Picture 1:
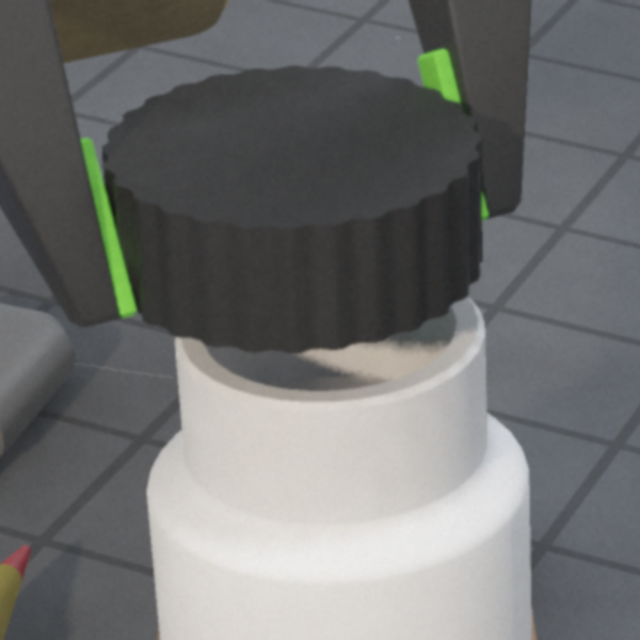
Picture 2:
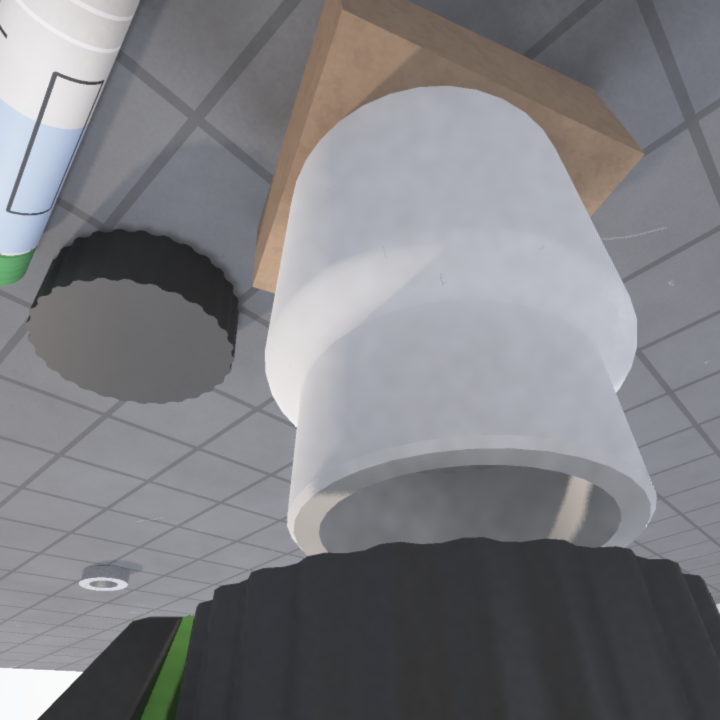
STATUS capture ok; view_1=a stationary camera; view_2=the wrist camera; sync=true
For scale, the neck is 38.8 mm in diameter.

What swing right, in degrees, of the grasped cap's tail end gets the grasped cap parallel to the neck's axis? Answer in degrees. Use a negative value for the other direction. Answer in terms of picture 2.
-1

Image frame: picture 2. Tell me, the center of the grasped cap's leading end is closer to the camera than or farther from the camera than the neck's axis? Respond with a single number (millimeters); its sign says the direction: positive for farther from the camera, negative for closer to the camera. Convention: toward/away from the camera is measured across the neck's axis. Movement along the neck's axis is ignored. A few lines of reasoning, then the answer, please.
Picture 2: leading end at [440, 630], neck at [464, 537]
Picture 1: leading end at [296, 264], neck at [329, 327]
Let g be the gap along the axis, d the offset away from picture 2's camera, and s the offset to the right in picture 2
s ≈ -3.4 mm
In picture 2 it looks 8.2 mm out along the axis: 0.93 g + 0.36 d + 0.01 s = 8.2
In picture 1 it looks 8.0 mm out along the axis: 0.88 g - 0.41 d + 0.26 s = 8.0
Solving: g = 9.4 mm, d = -1.5 mm
=> -1.5

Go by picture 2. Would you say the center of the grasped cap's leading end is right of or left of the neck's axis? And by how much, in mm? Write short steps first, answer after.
Leading end at [440, 630], neck at [464, 537]
Gap along the axis ≈ 9.5 mm
Pushed straight on, it lands at [432, 533]
Its miss has a component of 31.5 px left
Scale that way ≈ 9.31 px/mm
Offset = 31.5 / 9.31 = 3.4 mm
=> left, 3.4 mm
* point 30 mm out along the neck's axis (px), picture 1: [317, 108]
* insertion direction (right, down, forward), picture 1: [0.05, 0.84, 0.54]
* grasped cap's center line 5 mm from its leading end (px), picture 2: [447, 692]
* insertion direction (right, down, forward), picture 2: [0.01, -0.76, 0.65]
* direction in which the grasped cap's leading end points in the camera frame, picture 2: [-0.01, -0.76, 0.66]
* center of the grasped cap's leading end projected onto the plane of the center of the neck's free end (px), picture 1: [300, 331]
